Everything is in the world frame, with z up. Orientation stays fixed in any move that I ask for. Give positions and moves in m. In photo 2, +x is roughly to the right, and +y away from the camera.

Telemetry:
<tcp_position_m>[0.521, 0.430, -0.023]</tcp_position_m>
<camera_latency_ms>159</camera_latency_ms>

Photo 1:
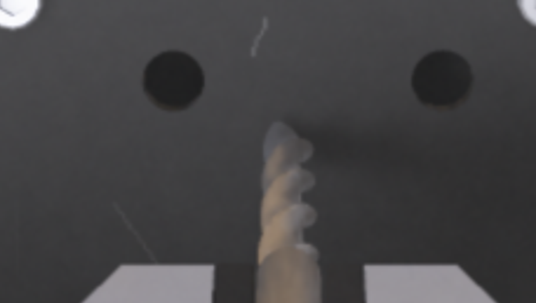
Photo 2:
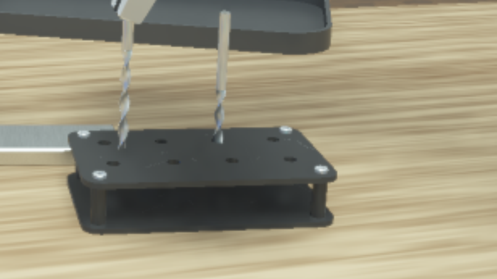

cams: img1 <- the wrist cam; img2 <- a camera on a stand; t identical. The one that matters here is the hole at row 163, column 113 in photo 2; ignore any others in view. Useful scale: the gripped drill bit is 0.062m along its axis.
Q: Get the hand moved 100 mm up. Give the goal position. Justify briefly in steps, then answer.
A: Now at [0.521, 0.430, -0.023]
Move by [0.000, 0.000, 0.100]
x: 0.521 + 0.000 = 0.521
y: 0.430 + 0.000 = 0.430
z: -0.023 + 0.100 = 0.077
Answer: [0.521, 0.430, 0.077]
